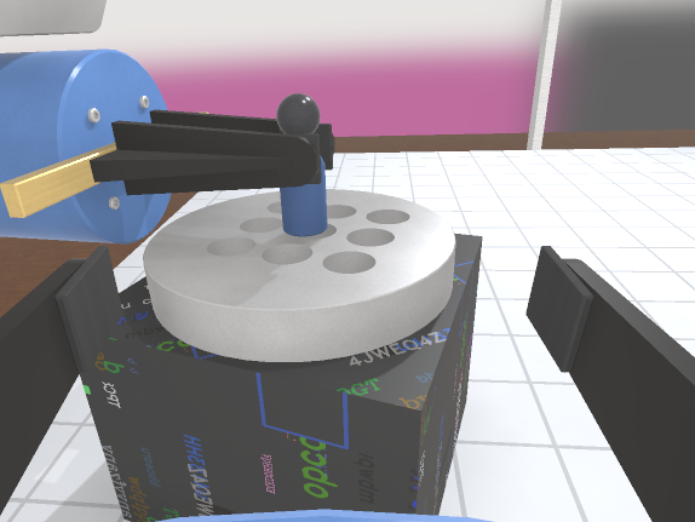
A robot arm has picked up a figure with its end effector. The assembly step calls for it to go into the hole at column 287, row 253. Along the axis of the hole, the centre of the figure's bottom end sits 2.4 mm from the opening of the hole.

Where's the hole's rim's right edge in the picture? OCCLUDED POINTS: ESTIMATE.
(312, 251)

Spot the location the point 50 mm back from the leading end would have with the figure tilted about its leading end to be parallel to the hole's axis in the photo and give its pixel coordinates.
(297, 98)

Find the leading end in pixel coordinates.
(305, 228)

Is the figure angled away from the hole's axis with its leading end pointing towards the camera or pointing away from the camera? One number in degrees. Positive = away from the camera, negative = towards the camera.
0

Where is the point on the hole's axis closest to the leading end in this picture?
(286, 247)

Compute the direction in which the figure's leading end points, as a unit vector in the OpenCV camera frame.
[0.04, 0.90, 0.43]

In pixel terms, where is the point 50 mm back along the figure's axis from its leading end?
(297, 98)

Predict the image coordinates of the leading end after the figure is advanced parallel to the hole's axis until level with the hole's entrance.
(305, 234)

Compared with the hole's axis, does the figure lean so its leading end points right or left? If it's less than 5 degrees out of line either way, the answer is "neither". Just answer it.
neither

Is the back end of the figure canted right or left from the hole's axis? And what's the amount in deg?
0 degrees

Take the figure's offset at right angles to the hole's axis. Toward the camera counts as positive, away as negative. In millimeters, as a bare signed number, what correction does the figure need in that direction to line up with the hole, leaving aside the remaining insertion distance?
18.3

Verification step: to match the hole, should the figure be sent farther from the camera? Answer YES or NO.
NO
